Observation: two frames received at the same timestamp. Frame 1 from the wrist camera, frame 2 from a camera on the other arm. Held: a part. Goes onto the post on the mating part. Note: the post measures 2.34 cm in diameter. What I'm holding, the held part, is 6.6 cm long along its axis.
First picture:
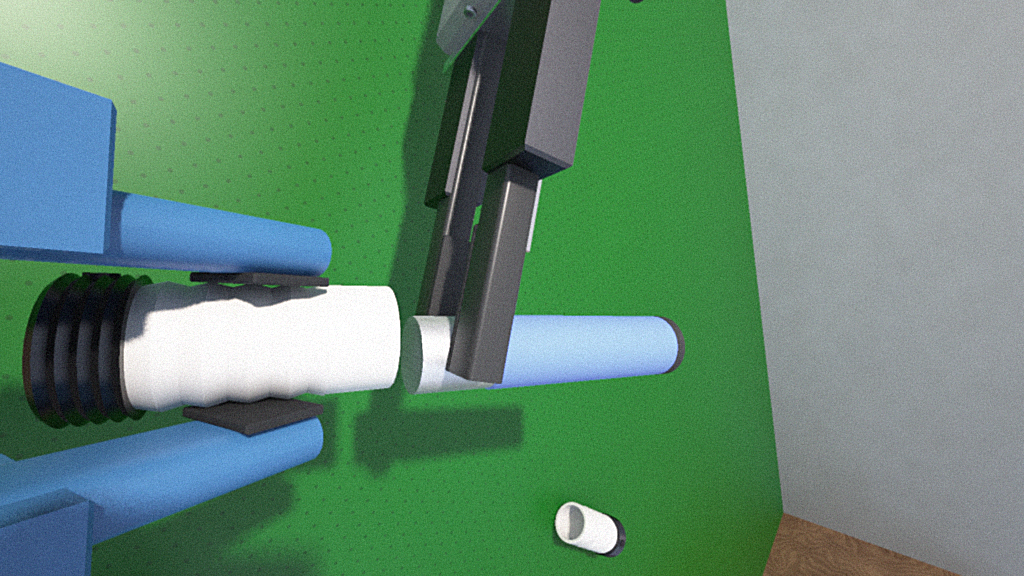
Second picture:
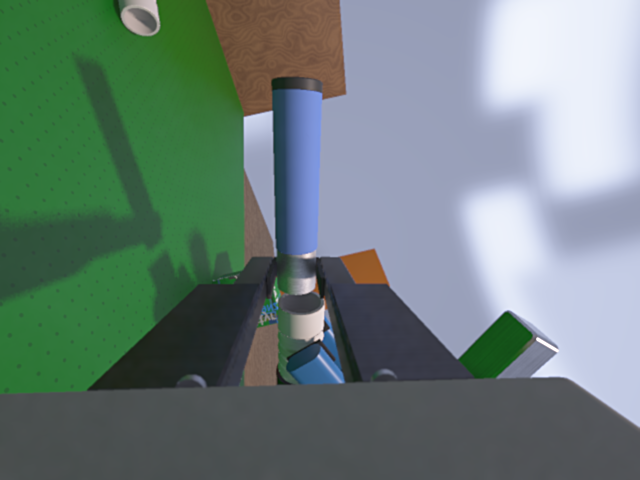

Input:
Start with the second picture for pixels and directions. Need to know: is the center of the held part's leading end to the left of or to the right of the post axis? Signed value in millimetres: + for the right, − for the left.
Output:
3

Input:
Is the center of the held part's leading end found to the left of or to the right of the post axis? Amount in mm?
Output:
right, 3 mm

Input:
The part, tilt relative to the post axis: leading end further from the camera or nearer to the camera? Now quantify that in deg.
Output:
nearer, 1°

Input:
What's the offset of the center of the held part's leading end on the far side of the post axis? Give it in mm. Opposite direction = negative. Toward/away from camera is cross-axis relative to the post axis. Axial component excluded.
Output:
-6

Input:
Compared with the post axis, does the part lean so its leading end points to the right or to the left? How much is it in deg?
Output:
right, 1°
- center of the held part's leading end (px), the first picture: [387, 336]
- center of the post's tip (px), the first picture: [411, 354]
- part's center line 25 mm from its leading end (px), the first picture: [288, 340]
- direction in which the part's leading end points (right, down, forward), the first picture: [0.87, 0.02, 0.50]
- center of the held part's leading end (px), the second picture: [301, 301]
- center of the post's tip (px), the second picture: [296, 285]
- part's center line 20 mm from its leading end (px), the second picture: [300, 328]
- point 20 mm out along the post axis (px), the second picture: [296, 312]
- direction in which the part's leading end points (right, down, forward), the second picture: [0.05, -0.93, -0.38]
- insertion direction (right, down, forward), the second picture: [0.04, -0.93, -0.36]
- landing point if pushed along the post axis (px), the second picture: [301, 289]
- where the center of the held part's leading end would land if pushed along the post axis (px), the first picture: [414, 336]
